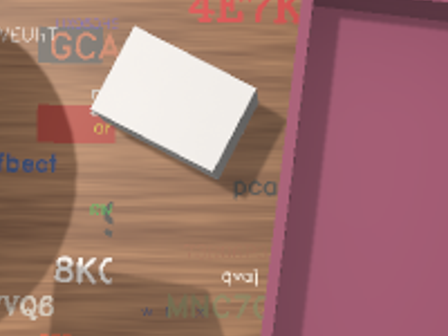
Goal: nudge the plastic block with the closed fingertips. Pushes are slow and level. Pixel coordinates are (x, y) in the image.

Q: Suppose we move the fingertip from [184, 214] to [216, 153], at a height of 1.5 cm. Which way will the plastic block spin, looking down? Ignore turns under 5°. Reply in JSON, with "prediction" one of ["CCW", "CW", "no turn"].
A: {"prediction": "CCW"}
